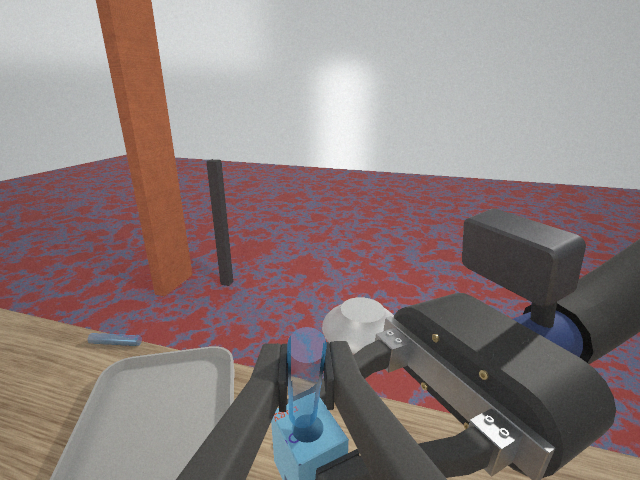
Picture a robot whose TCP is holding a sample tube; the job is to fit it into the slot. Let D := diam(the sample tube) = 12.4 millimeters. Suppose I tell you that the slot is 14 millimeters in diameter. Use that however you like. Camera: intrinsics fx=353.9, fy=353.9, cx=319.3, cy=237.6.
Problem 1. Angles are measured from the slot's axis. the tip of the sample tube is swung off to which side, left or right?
left
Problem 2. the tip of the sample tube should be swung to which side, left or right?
right
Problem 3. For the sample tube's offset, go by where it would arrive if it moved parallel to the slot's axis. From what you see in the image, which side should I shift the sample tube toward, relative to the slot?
The right
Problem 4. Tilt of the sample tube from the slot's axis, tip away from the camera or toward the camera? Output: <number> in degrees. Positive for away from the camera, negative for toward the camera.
21.4
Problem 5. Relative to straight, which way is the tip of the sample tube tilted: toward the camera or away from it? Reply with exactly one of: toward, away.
away
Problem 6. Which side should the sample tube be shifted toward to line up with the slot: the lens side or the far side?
the lens side
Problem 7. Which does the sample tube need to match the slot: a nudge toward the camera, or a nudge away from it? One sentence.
It needs a nudge toward the camera.
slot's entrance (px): [307, 427]
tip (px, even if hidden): [302, 413]
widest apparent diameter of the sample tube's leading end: 27 px
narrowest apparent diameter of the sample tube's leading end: 25 px
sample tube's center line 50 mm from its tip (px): [306, 360]
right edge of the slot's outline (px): [323, 427]
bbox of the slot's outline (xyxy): [291, 414, 323, 442]
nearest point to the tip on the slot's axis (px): [307, 418]
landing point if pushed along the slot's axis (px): [303, 422]
